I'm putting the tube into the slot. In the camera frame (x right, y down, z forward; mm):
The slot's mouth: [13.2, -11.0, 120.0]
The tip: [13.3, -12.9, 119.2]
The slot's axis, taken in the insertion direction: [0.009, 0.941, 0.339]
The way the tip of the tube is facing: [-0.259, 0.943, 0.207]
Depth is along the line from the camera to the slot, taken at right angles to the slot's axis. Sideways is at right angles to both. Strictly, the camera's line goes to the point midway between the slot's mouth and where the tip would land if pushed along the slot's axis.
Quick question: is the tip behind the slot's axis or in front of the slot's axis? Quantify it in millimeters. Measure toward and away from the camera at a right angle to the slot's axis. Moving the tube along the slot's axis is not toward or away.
0 mm

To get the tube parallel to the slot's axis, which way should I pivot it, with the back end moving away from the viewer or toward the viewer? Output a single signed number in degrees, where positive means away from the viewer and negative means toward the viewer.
-9.1

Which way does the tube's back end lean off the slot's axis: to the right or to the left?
right
